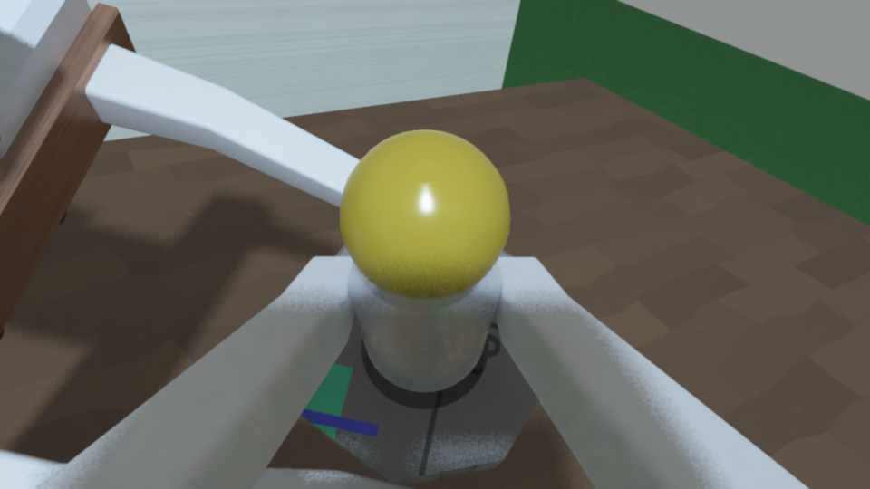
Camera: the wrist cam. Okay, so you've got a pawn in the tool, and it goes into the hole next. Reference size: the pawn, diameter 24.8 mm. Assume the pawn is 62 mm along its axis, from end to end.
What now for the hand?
It's lined up and straight, so push it straight in.
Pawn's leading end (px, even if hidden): (424, 332)
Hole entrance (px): (424, 343)
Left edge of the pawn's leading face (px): (367, 332)
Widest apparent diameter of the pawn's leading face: 115 px
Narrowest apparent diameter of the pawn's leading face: 110 px
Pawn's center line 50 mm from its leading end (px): (425, 220)
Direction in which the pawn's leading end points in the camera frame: [-0.02, 0.43, 0.90]
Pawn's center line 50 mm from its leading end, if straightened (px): (425, 220)
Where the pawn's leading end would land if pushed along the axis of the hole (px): (424, 343)
